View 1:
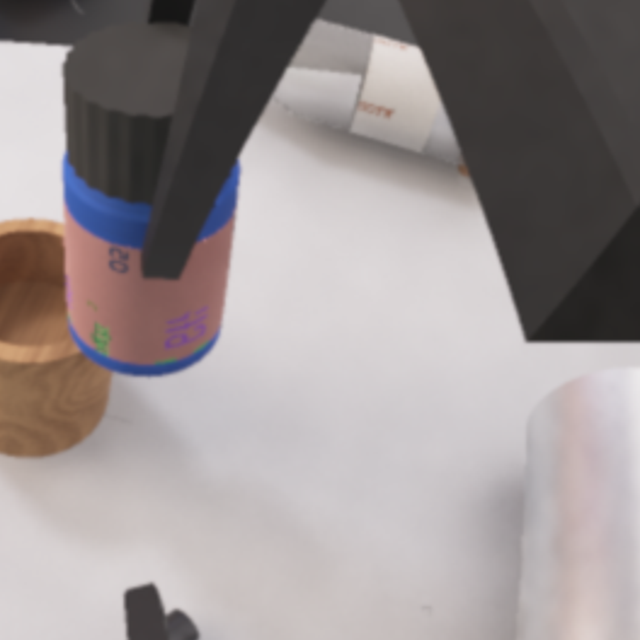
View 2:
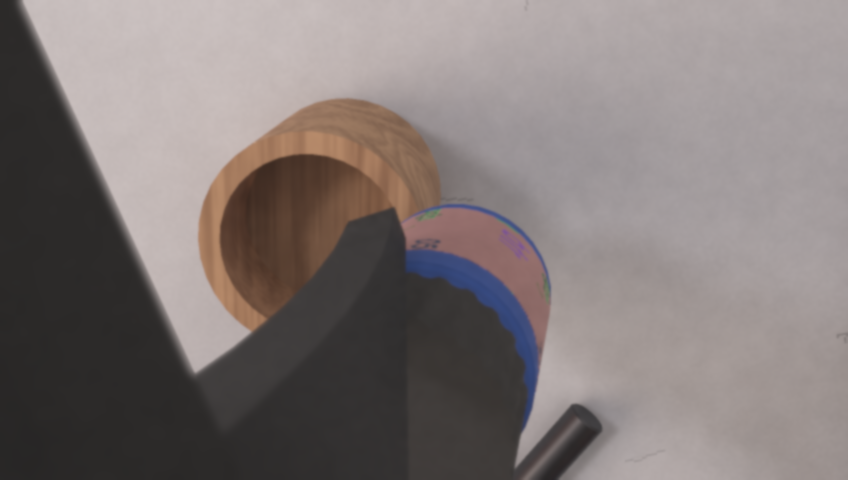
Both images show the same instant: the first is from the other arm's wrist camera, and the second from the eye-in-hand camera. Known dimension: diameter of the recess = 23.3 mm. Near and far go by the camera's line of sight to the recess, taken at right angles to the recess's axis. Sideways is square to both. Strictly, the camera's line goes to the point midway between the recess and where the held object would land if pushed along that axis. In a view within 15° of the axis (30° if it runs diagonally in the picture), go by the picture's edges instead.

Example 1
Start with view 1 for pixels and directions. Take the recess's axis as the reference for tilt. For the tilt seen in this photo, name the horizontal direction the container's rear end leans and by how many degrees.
Left, 4°
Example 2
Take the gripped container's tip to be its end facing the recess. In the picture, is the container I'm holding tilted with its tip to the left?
No
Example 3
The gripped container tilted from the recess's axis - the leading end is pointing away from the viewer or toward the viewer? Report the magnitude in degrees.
Toward, 5 degrees
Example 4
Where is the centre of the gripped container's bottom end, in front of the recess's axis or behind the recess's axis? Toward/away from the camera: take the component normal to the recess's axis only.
In front
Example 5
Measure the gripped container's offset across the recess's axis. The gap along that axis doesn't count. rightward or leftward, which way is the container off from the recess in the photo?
rightward
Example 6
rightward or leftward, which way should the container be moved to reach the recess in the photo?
leftward
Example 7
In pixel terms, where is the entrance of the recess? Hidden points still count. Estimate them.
x=29, y=285
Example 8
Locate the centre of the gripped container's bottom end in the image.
x=144, y=327
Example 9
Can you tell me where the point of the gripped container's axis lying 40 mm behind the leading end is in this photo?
x=153, y=93
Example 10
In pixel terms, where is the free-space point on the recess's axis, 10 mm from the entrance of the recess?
x=30, y=241
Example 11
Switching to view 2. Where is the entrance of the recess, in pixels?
x=310, y=245
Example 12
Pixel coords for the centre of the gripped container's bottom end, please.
x=461, y=289
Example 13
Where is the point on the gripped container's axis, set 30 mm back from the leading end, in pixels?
x=415, y=377
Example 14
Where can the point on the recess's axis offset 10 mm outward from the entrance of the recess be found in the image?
x=293, y=270
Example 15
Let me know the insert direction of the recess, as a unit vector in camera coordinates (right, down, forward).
[0.08, -0.28, 0.96]
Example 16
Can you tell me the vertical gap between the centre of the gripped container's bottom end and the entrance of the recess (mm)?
3.2 mm
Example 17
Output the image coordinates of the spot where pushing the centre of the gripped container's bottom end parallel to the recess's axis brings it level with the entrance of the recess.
x=462, y=281
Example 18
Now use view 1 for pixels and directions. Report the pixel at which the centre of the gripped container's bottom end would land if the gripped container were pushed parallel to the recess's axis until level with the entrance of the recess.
x=142, y=340
